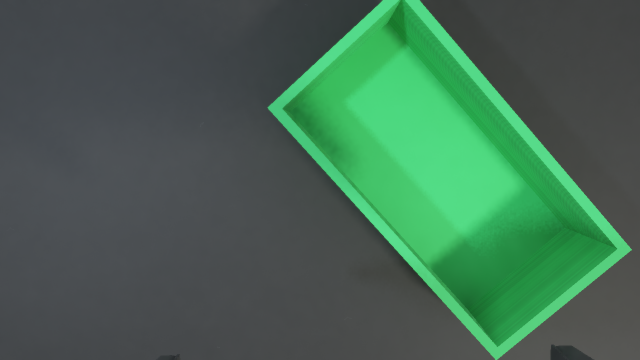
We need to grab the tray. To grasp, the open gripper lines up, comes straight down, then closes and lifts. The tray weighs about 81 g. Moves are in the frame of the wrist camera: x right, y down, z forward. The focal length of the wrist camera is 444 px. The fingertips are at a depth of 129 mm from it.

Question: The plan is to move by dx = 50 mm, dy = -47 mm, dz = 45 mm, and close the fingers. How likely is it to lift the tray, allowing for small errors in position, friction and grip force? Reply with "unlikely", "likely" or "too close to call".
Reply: too close to call

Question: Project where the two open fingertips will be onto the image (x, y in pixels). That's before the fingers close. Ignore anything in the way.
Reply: (343, 196) and (619, 188)

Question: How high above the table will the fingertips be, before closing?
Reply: 42 mm
